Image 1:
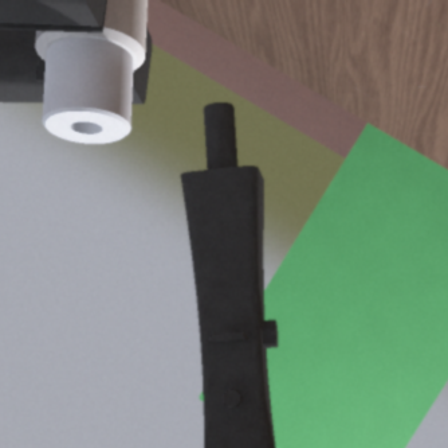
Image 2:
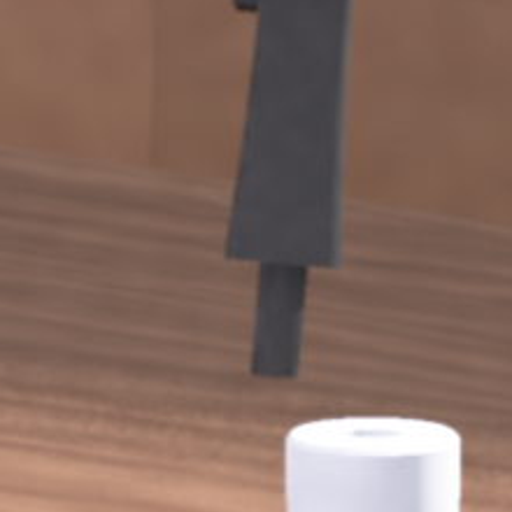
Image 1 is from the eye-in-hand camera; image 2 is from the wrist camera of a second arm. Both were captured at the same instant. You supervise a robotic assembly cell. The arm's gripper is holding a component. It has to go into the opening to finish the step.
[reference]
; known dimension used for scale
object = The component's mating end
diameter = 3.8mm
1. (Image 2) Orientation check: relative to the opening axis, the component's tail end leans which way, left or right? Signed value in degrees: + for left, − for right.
-5.4
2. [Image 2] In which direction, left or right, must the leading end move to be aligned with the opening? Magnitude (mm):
right, 7.1 mm
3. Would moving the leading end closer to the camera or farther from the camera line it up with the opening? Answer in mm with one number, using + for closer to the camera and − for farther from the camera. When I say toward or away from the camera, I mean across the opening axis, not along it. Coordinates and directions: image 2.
+19.3
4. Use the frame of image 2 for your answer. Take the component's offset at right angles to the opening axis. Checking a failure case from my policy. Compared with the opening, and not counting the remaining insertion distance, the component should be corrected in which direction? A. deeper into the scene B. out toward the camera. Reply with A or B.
B
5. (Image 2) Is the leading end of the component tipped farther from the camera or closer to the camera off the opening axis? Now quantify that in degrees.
closer, 4.4 degrees
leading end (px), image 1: (218, 107)
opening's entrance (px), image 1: (86, 128)
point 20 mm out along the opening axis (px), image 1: (78, 274)
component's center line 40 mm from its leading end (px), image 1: (239, 436)
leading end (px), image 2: (274, 376)
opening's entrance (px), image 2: (372, 433)
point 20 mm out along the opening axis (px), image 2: (372, 134)
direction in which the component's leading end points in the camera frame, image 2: [-0.09, 0.99, 0.08]
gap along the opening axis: 1.2 mm
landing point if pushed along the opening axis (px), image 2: (274, 390)
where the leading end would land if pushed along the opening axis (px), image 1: (219, 98)
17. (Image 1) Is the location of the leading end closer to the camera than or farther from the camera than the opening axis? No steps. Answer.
closer
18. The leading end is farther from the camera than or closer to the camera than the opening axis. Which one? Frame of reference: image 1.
closer
